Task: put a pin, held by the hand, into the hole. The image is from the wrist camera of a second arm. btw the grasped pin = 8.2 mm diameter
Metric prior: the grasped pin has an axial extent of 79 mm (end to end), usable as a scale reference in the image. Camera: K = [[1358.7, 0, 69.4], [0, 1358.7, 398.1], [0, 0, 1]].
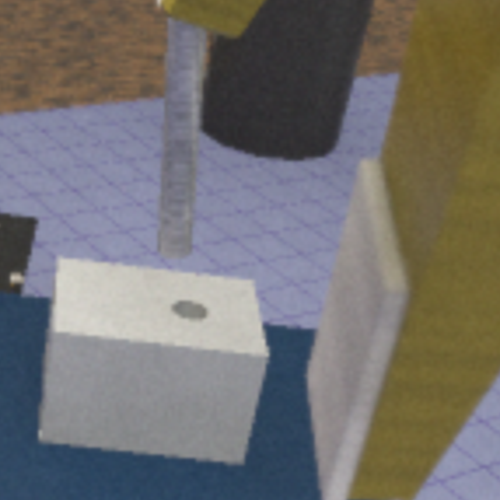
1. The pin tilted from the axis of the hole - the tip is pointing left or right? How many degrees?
6° right
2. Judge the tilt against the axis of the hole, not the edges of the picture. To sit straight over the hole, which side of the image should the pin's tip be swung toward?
Left
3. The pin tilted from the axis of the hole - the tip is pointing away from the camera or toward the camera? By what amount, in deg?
10° away
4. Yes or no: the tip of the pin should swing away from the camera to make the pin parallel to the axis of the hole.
no
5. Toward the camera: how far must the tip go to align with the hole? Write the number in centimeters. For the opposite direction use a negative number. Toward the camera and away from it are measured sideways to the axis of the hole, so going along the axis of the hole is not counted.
+0.2
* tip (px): x=174, y=249
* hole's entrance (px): x=190, y=310
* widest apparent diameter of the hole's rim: 38 px
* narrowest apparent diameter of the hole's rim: 18 px
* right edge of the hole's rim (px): x=208, y=313
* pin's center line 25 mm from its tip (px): x=179, y=158
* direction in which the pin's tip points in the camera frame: [0.00, 0.75, 0.66]
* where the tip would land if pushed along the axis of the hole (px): x=164, y=302
